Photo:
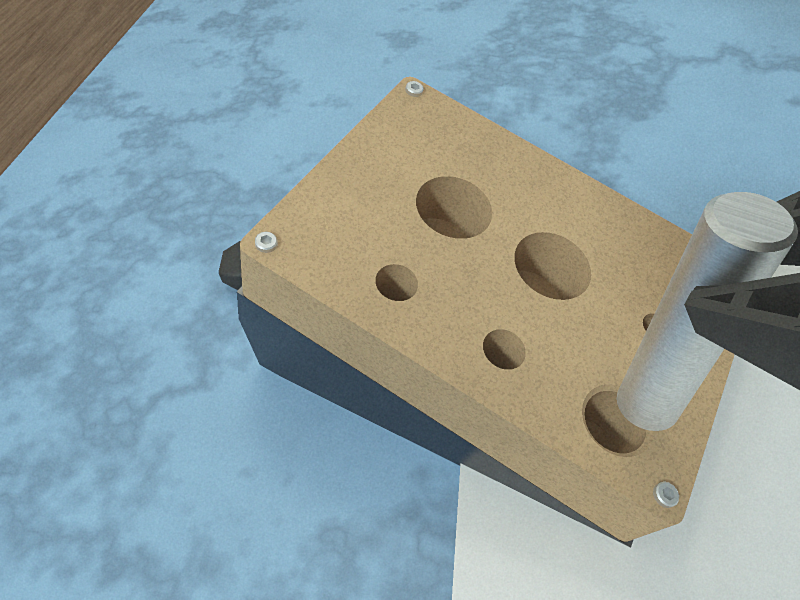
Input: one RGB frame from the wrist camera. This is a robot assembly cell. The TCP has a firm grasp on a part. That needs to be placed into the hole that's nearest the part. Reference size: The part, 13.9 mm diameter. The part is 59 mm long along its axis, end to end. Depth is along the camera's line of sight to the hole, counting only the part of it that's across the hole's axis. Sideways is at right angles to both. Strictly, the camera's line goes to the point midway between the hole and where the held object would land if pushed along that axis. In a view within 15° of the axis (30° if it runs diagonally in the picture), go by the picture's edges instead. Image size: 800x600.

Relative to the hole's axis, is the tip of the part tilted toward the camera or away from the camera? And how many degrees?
4.5° away

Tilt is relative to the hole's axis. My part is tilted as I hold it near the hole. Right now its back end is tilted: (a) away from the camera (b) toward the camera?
b

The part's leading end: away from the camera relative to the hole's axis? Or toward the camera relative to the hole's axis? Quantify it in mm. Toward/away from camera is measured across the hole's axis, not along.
3.2 mm away

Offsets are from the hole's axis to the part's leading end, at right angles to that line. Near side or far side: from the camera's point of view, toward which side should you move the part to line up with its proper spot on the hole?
Near side

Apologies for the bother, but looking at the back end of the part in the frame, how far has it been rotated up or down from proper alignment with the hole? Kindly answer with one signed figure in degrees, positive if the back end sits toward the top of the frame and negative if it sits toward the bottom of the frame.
+14.1°

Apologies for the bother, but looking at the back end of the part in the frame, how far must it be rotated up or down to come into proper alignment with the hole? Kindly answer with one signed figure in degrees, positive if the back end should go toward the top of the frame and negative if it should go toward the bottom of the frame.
-14.1°

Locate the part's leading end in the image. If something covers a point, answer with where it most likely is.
(646, 405)

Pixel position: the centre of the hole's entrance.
(617, 419)

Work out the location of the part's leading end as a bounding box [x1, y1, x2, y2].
[620, 384, 673, 428]

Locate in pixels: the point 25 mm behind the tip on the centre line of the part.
(682, 341)

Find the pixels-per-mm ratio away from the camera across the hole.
3.5

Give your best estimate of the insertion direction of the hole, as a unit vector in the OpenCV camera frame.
[-0.18, 0.50, 0.85]

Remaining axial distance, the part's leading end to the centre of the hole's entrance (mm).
7.7 mm

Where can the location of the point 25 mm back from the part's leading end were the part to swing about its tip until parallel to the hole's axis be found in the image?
(712, 360)

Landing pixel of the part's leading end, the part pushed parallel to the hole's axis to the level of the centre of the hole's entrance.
(630, 417)

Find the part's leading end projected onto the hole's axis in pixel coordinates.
(634, 408)
